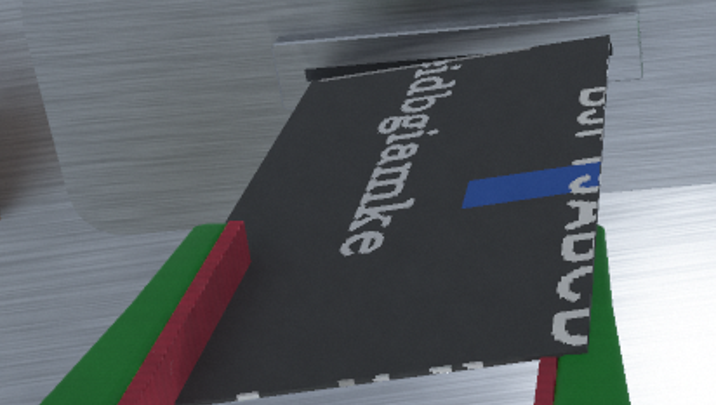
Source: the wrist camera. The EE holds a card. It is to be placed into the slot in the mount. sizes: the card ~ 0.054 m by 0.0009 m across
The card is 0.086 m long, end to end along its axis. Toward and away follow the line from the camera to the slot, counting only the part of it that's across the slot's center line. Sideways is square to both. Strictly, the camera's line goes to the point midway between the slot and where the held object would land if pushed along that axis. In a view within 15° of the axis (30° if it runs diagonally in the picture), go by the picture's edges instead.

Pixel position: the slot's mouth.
(459, 62)
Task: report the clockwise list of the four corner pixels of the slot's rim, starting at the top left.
(304, 69), (611, 42), (612, 55), (306, 81)
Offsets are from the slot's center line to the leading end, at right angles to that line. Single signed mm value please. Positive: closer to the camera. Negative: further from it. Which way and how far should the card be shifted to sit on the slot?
-2
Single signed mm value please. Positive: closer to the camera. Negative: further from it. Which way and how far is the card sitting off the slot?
2
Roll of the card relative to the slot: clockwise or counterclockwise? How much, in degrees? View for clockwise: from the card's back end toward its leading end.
counterclockwise, 5°
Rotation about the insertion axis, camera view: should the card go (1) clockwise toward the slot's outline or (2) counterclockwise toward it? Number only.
1
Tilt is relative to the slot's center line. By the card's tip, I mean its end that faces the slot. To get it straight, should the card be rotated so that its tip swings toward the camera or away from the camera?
Away from the camera
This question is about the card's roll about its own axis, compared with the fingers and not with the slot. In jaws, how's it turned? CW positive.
-10°
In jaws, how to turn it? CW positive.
+10°
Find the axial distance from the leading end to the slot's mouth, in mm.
4 mm
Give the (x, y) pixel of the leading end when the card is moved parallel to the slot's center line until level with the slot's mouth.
(462, 53)
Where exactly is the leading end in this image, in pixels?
(460, 59)
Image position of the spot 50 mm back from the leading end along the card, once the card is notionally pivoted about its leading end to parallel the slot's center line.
(418, 173)
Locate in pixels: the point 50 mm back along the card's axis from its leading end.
(406, 209)
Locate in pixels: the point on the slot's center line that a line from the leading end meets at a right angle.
(456, 68)
